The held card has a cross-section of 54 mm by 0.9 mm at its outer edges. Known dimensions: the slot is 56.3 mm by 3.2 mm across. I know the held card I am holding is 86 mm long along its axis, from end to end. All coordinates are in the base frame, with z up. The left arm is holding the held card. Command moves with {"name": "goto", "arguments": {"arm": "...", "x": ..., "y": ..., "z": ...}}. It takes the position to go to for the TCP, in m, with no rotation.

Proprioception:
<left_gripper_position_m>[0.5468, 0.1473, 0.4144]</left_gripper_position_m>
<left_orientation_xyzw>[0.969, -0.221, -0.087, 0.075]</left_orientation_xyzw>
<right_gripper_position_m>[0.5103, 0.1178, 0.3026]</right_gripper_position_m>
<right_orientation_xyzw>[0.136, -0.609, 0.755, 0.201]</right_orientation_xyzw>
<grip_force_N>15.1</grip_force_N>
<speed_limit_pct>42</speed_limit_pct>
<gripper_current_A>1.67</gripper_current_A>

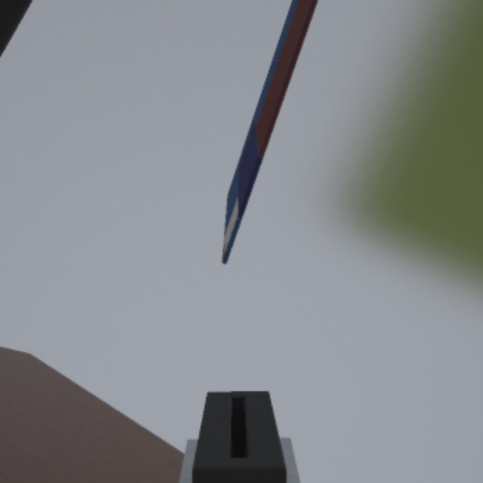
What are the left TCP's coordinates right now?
[0.5468, 0.1473, 0.4144]

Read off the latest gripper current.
1.67 A
